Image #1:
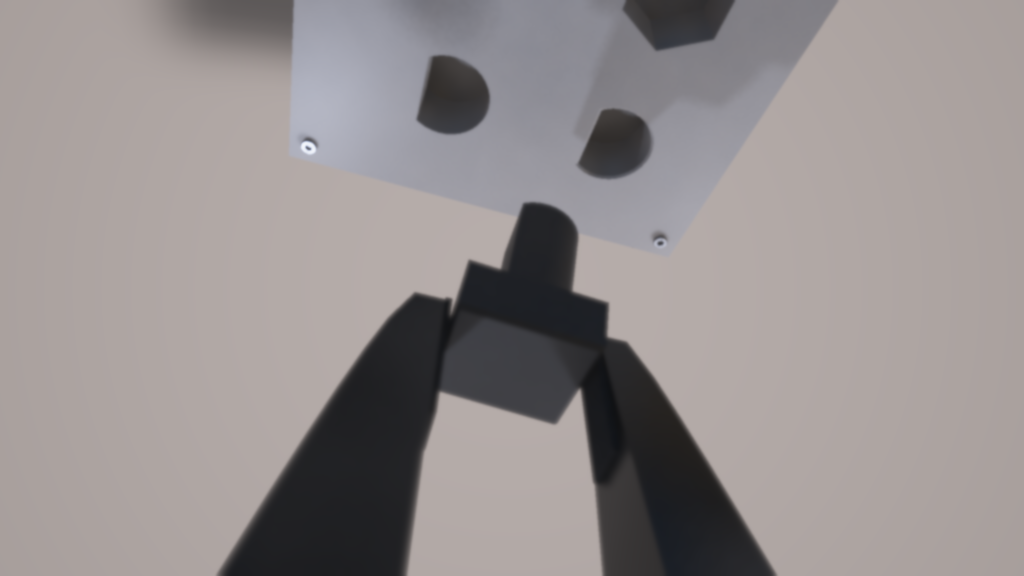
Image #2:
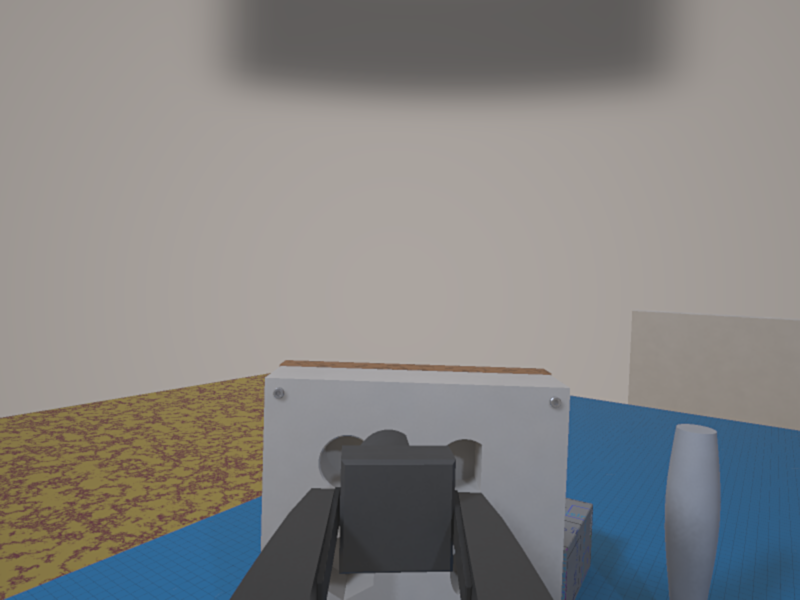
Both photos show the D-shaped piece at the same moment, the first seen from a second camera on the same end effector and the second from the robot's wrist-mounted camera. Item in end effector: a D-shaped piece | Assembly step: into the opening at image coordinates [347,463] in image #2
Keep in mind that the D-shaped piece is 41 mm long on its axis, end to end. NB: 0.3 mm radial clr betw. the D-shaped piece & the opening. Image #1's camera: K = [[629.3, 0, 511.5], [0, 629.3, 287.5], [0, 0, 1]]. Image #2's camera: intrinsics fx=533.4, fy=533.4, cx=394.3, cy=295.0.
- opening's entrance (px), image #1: (611,145)
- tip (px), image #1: (536,236)
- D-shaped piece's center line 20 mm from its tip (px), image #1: (525,294)
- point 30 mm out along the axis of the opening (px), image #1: (616,218)
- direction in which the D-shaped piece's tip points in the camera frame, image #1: [0.15, -0.70, 0.70]
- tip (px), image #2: (387,460)
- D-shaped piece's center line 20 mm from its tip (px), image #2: (391,484)
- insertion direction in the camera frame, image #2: [0.01, -0.03, 1.00]
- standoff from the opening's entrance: 29 mm
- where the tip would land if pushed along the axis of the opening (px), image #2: (389,434)
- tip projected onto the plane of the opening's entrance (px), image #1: (540,164)

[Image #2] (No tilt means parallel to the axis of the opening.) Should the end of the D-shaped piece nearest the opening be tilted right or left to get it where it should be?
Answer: right

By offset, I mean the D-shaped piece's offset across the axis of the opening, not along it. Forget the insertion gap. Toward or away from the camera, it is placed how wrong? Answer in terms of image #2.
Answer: Too much toward the camera

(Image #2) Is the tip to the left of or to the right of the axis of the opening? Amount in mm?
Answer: 14 mm right

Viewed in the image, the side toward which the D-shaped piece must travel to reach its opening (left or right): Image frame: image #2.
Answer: Left

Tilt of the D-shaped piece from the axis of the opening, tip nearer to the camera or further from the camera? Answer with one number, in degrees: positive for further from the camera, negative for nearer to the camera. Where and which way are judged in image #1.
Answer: 2
